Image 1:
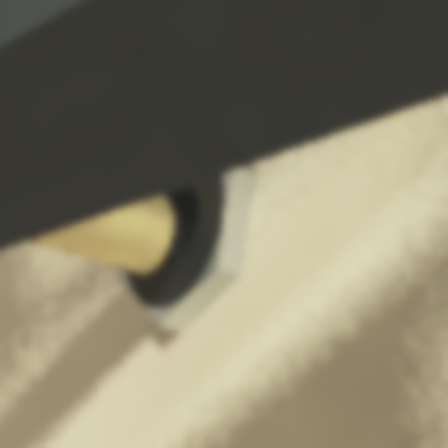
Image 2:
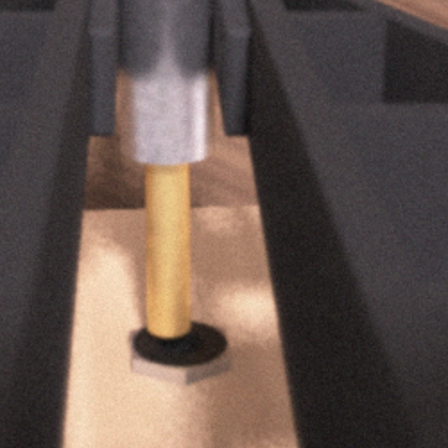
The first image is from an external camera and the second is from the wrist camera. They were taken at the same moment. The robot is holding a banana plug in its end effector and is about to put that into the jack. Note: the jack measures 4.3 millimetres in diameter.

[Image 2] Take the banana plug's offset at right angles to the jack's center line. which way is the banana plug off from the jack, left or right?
left
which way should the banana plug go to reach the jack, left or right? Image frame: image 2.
right
